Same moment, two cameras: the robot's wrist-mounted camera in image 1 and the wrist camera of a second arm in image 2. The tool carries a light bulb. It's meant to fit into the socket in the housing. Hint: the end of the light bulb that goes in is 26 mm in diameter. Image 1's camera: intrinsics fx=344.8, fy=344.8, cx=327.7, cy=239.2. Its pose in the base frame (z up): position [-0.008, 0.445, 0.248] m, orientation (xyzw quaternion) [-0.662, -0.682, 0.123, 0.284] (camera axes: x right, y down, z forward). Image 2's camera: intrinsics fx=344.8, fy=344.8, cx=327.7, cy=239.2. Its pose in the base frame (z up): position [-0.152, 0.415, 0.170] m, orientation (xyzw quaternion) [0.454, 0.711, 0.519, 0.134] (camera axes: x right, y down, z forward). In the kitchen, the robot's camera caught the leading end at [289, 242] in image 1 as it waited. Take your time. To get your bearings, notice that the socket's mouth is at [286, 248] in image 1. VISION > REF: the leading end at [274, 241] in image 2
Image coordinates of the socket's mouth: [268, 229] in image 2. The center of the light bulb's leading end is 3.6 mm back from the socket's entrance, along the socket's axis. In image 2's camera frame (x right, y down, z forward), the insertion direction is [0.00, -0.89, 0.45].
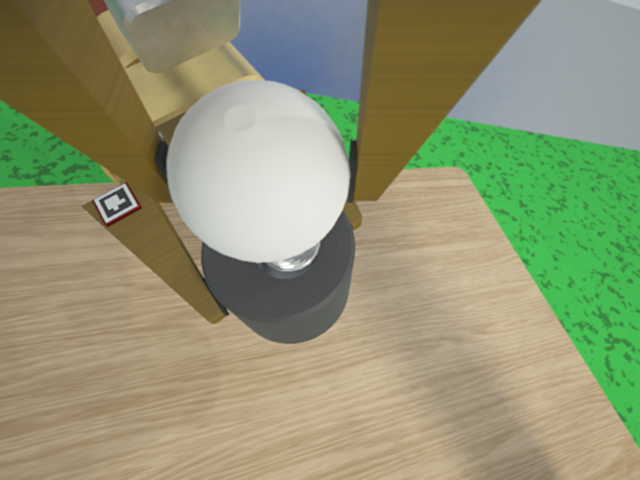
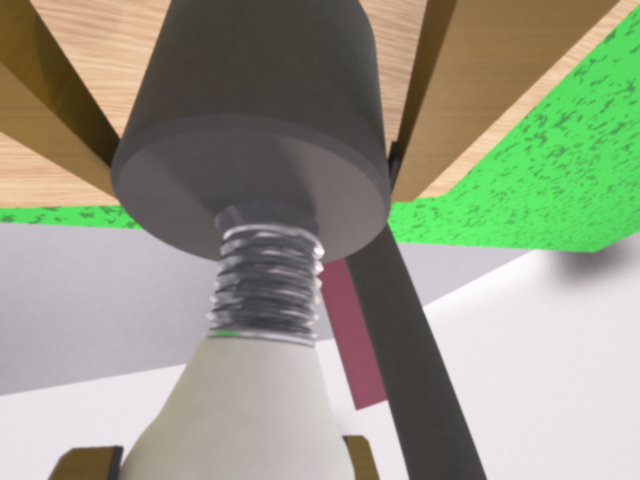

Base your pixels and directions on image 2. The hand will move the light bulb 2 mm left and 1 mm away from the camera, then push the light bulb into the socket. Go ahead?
No. Tilt the light bulb's back end 3° right and 5° towards the camera, pivoting on its leading end. Then make that move, and push it straight in.
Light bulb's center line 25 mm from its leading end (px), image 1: [279, 219]
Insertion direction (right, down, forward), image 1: [0.01, 0.42, 0.91]
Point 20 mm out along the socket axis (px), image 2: [261, 303]
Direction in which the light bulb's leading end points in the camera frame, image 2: [0.06, -0.92, 0.39]
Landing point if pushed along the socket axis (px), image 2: [275, 229]
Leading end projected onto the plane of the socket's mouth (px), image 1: [290, 246]
